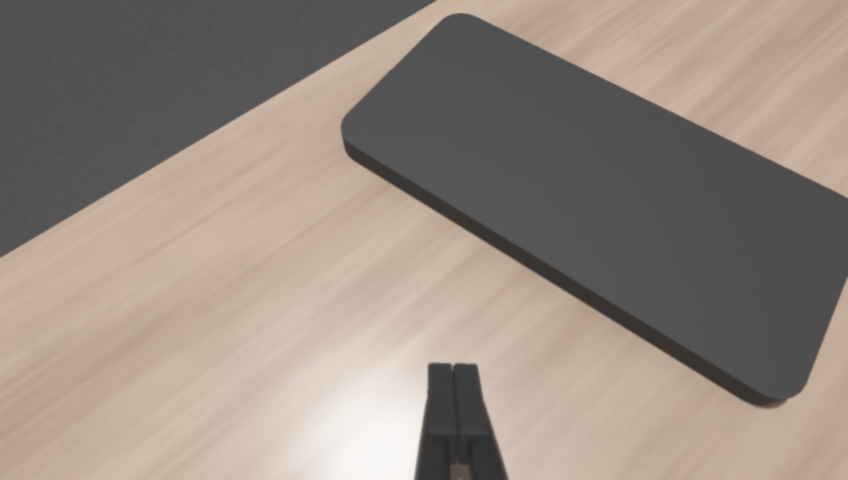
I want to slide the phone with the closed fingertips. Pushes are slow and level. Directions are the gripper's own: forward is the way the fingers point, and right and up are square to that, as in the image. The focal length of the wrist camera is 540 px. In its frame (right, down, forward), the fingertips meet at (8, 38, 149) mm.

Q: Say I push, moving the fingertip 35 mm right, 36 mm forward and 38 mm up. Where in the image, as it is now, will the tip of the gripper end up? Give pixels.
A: (559, 213)

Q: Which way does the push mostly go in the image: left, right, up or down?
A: up

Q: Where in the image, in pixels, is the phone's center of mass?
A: (586, 177)

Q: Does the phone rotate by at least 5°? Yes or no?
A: No
